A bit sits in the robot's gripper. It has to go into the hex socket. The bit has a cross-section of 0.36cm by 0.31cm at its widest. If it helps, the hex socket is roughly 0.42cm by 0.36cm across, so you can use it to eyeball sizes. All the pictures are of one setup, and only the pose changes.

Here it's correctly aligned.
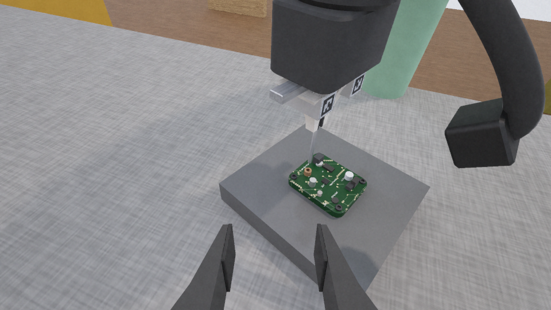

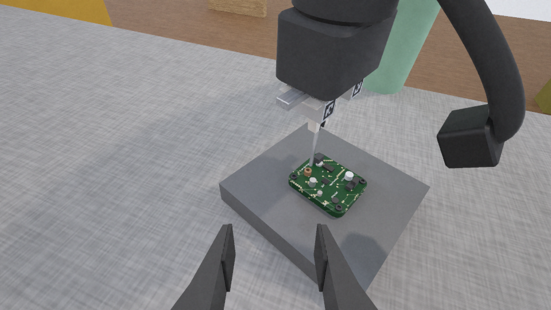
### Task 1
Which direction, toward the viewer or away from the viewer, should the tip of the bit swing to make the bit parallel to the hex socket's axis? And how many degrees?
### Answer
Away, 9°
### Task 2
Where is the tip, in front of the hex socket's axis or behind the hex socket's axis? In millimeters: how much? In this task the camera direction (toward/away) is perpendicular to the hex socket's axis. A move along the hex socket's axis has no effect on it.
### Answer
Behind, 3 mm
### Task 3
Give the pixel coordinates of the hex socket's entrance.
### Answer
[308, 169]

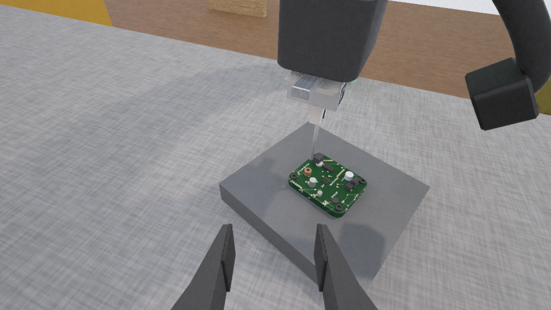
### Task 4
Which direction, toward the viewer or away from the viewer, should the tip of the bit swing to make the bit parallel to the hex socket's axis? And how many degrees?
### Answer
Away, 4°
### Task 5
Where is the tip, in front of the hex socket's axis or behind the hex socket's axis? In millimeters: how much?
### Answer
In front, 5 mm
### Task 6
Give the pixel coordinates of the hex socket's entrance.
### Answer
[308, 169]
